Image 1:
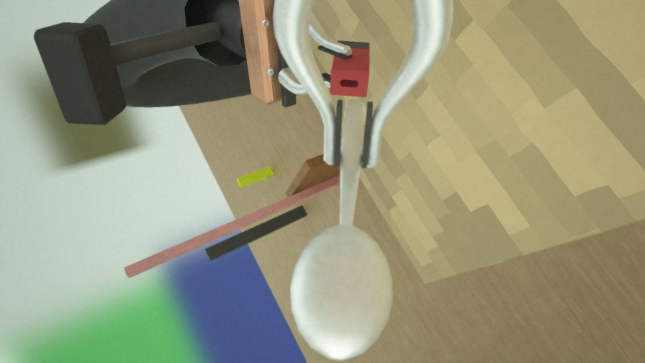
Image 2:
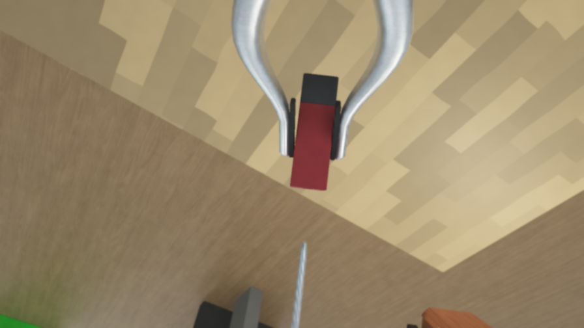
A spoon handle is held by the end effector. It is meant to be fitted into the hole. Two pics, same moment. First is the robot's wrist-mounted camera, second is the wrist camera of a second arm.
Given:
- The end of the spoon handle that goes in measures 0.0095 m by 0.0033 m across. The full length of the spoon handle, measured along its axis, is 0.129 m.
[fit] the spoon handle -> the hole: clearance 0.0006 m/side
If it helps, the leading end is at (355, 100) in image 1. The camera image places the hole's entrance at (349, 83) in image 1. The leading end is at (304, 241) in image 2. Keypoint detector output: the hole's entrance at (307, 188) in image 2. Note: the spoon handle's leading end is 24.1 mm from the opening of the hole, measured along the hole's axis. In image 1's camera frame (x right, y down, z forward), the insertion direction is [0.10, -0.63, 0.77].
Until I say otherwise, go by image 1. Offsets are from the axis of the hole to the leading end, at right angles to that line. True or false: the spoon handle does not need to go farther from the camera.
False
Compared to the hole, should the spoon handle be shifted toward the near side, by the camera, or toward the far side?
Toward the far side, 1.7 mm.
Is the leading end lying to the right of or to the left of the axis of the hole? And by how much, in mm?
right, 4.1 mm
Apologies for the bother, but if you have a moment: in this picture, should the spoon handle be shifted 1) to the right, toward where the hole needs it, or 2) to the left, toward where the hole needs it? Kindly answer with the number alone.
2
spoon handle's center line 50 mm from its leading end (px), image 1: (350, 157)
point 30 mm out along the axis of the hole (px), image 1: (346, 108)
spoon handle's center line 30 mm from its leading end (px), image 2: (296, 310)
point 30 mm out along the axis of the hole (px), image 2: (299, 256)
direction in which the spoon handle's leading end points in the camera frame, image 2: [0.12, -0.99, 0.10]
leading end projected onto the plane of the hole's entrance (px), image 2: (310, 189)
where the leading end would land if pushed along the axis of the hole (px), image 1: (356, 81)
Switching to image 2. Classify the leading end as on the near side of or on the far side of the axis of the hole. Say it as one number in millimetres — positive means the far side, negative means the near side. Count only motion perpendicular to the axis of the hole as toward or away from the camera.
4.2
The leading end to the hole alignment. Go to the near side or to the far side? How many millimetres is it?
near side, 4.2 mm
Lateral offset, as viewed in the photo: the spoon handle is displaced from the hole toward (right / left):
Right
